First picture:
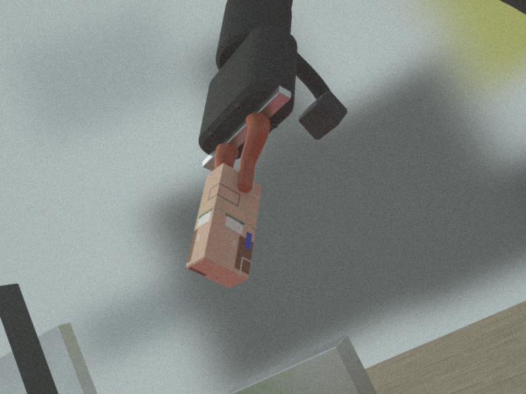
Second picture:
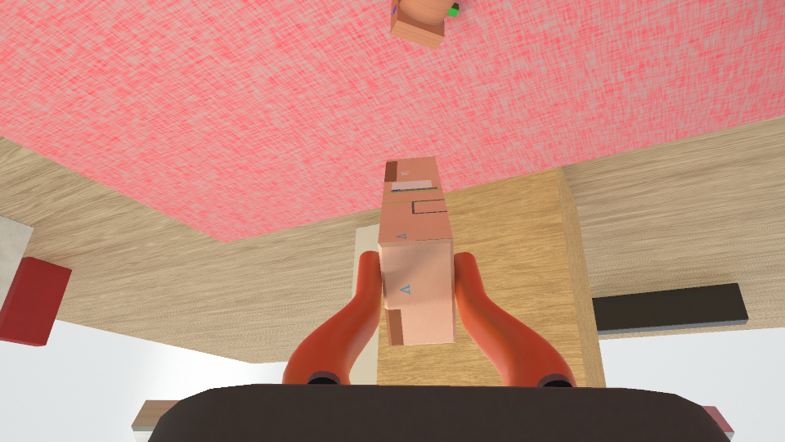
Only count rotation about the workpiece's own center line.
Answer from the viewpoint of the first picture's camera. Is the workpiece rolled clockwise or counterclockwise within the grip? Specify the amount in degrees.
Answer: clockwise, 6°

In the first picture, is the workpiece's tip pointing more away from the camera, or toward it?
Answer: toward

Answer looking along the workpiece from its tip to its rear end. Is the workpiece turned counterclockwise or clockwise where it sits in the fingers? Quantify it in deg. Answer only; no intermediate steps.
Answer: clockwise, 6°
